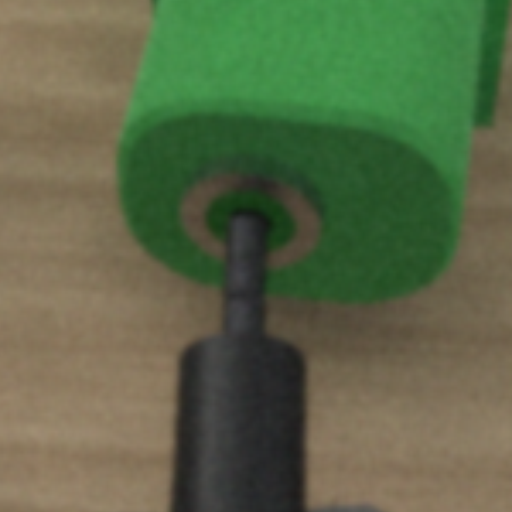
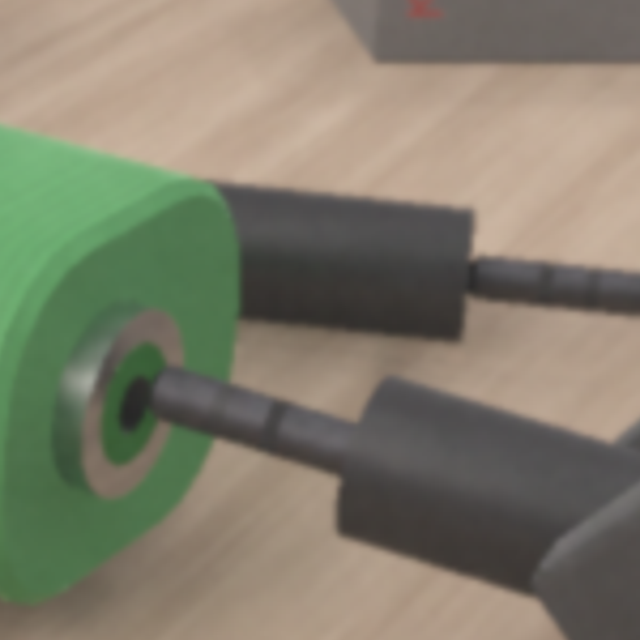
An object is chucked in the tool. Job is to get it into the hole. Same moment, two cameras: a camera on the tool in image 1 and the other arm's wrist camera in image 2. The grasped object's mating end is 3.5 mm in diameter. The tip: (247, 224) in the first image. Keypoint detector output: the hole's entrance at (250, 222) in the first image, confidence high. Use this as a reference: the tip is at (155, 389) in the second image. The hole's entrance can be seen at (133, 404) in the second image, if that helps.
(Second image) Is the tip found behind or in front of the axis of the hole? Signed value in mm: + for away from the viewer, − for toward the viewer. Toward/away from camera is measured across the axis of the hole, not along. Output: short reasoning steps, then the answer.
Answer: The second image: tip at (155, 389), hole at (133, 404)
The first image: tip at (247, 224), hole at (250, 222)
Let g be the gap along the axis, d the offset away from the second image's camera, and s the offset downward in the second image
s ≈ -1.3 mm
In the second image it looks 1.0 mm out along the axis: 0.89 g + 0.45 d = 1.0
In the first image it looks -0.2 mm across the axis (right is positive): 0.95 d - 0.32 s = -0.2
Solving: g = 1.5 mm, d = -0.6 mm
Answer: -0.6
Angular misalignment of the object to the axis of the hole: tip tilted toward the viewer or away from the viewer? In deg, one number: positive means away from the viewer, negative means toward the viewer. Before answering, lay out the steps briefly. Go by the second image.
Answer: Tip at (155, 389)
20 mm back along its center line: (460, 485)
If it were straight, that would be at (447, 476)
The difference has a component of 18.8 px away from the viewer
At about 6.14 px/mm, that's 18.8 / 6.14 = 3.1 mm
Its rear end leans asin(3.1 / 20) = 9° that way, so its tip points toward the viewer
Answer: -9
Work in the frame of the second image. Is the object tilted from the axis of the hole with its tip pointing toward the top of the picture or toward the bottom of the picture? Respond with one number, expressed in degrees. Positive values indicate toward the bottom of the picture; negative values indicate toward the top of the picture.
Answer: -1
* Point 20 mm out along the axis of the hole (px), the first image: (210, 414)
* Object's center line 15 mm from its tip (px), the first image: (242, 377)
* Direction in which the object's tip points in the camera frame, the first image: [0.02, -0.85, 0.52]
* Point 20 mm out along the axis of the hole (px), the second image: (423, 491)
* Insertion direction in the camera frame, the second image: [-0.88, -0.27, 0.38]
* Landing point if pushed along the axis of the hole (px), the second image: (134, 383)
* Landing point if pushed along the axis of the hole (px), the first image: (249, 211)
